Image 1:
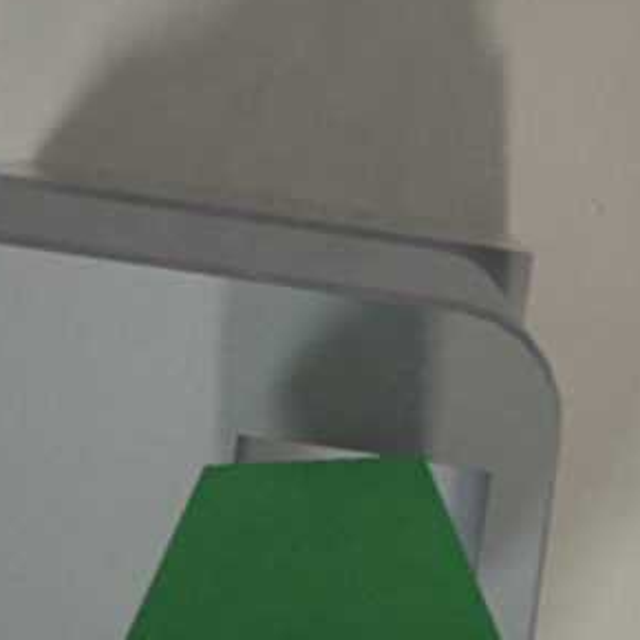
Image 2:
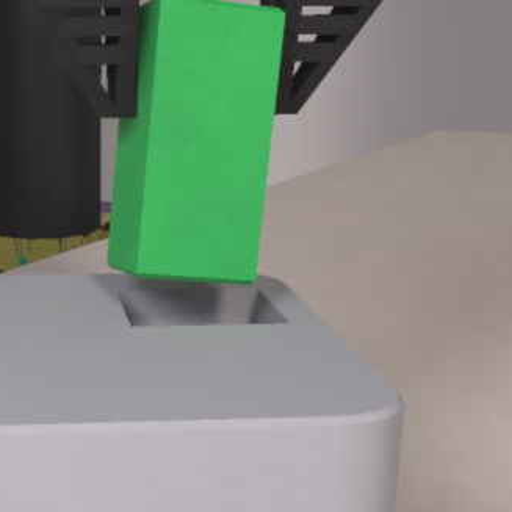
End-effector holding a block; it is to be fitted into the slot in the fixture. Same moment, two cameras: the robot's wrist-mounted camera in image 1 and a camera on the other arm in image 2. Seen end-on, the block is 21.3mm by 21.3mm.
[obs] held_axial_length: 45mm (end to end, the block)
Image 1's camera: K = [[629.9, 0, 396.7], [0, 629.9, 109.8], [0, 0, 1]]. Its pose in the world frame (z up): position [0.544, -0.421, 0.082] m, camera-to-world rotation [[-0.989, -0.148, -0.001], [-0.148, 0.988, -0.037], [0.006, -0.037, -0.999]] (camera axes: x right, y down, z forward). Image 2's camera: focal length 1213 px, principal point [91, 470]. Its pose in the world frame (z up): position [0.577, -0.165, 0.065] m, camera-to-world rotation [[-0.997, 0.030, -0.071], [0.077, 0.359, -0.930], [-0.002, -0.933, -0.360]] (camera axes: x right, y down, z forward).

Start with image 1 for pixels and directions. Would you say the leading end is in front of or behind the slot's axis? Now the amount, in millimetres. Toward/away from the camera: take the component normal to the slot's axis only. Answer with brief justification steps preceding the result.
Image 1: leading end at [314, 574], slot at [345, 584]
Image 2: leading end at [178, 276], slot at [198, 306]
Let g be the gap along the axis, d the offset away from image 1's camera, and s the offset to the right in image 1
s ≈ -3.2 mm
In image 1 it looks -0.5 mm out along the axis: 0.57 g + 0.82 d + 0.03 s = -0.5
In image 2 it looks 5.2 mm out along the axis: 0.97 g - 0.23 d + 0.04 s = 5.2
Solving: g = 4.6 mm, d = -3.7 mm
Final answer: In front, 3.7 mm

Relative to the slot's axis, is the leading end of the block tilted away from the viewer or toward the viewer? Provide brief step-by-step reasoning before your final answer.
If it were straight, the block would be seen about 35° from end-on
It's seen about 27° from end-on
Its back end leans 35 - 27 = 8° toward the viewer, so its leading end points away from the viewer
Final answer: Away

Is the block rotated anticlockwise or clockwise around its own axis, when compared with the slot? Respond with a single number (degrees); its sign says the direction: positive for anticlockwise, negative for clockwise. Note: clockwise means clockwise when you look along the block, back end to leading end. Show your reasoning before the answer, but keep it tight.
Across its leading end, its midline runs from [209, 582] to [415, 567]
Matched to the slot, that would run from [211, 565] to [414, 583]
So it's rolled about 8° anticlockwise
Final answer: +8

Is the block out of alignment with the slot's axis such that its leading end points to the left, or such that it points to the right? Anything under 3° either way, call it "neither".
Left
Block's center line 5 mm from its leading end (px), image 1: [313, 606]
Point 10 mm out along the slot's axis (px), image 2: [200, 250]
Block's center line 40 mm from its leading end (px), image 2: [200, 41]
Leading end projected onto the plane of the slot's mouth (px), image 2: [177, 301]
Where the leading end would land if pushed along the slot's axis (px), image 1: [320, 543]
